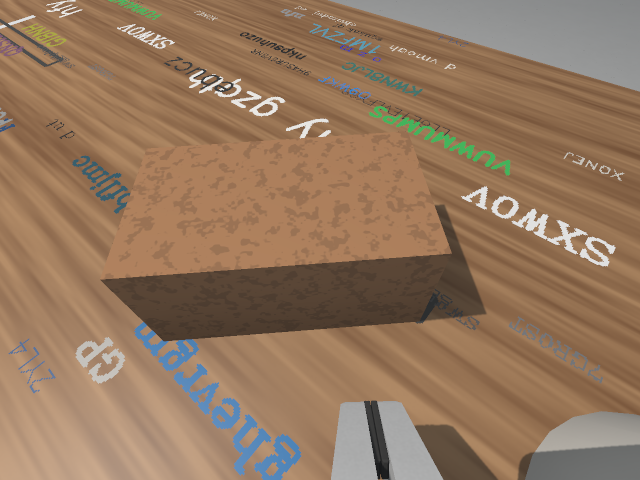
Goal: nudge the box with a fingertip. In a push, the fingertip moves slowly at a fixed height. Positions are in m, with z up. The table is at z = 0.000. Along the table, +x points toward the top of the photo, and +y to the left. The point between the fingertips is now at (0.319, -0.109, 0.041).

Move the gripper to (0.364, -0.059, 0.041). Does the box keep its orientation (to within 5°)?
No

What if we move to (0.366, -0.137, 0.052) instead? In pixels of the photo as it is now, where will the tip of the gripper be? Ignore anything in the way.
(452, 227)

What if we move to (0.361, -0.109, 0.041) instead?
(358, 263)

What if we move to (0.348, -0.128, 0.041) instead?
(425, 300)

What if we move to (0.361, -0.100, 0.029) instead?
(331, 280)

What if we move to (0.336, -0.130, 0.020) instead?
(426, 363)

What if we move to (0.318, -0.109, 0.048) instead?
(373, 402)
